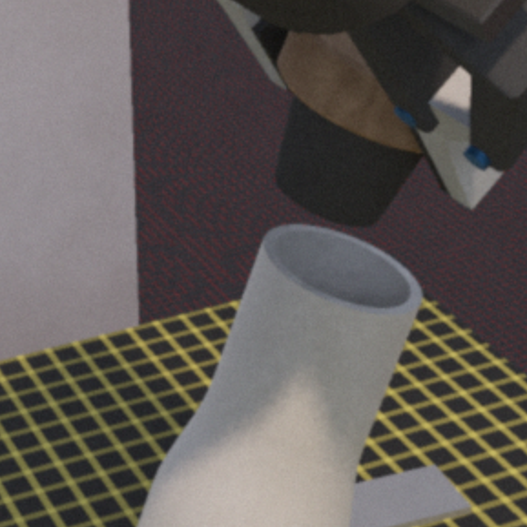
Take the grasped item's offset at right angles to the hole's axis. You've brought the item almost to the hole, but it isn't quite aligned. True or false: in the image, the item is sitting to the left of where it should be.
True
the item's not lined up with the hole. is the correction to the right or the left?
to the right
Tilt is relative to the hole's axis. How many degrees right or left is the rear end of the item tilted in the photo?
3° right.
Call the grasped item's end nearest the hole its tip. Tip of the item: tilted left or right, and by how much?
Left by 3°
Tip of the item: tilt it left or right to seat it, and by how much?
Right by 3°
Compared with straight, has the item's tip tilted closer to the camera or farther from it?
Farther from the camera.
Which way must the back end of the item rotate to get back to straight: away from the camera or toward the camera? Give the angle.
Away from the camera, 2°
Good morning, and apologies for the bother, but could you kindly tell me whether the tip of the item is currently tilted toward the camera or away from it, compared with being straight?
Away
